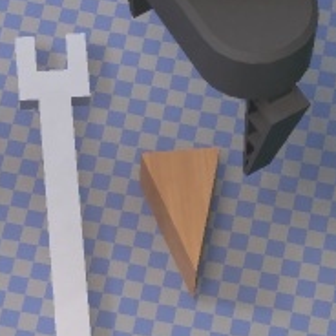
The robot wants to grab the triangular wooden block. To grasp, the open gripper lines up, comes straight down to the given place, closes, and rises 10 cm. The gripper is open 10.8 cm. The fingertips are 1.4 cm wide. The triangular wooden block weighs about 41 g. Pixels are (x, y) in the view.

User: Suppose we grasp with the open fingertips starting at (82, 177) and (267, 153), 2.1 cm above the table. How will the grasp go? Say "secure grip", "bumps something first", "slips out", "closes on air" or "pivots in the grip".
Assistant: secure grip
